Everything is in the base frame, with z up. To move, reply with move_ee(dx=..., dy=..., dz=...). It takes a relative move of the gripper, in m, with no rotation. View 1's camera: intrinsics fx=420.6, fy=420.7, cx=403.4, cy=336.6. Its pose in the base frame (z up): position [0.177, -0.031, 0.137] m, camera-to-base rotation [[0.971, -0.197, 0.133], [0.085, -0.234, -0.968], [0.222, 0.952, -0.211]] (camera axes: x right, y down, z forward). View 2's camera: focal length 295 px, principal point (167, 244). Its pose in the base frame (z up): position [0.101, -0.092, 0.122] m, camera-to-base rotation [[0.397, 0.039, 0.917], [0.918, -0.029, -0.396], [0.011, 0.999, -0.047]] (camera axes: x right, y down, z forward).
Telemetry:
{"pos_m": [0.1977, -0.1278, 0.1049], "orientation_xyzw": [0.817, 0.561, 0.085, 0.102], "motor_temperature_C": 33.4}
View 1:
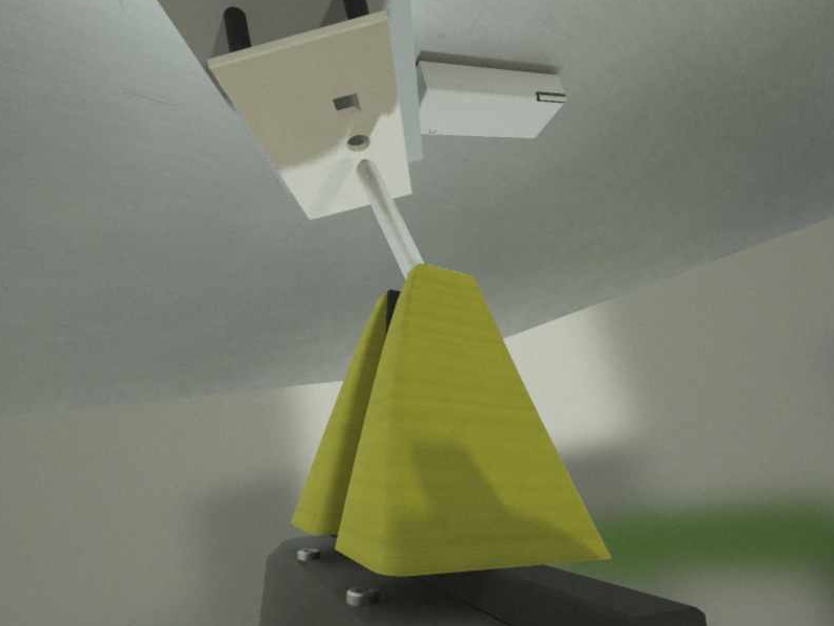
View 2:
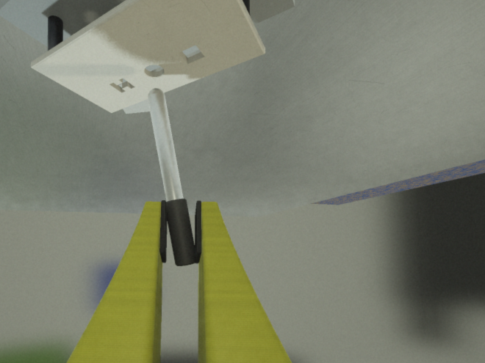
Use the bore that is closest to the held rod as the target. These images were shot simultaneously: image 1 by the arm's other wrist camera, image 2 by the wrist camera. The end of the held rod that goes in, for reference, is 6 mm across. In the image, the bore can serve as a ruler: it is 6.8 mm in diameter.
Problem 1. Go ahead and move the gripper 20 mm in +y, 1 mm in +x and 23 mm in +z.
move_ee(dx=0.0010, dy=0.0200, dz=0.0230)

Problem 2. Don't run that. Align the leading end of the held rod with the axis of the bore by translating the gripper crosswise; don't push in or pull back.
move_ee(dx=0.0001, dy=-0.0002, dz=0.0000)
